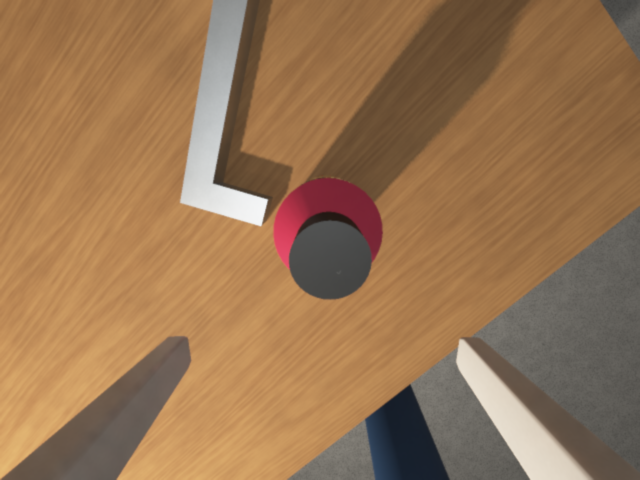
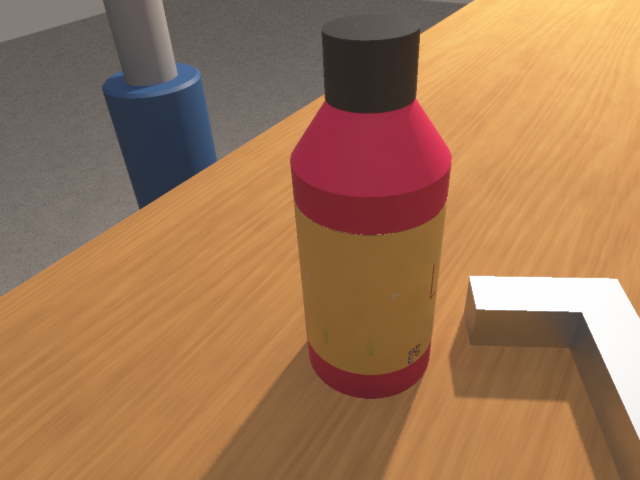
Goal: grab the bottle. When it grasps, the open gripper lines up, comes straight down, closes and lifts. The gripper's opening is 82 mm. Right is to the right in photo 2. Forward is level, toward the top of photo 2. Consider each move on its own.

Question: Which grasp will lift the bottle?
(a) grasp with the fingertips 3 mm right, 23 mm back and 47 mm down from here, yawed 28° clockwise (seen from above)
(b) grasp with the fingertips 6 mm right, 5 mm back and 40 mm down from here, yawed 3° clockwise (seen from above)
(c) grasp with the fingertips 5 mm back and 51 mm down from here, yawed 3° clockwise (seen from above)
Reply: (a)

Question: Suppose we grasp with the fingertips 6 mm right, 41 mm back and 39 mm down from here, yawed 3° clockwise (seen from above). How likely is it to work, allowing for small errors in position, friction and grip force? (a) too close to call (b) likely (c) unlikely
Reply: c

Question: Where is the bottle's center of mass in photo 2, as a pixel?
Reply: (369, 245)
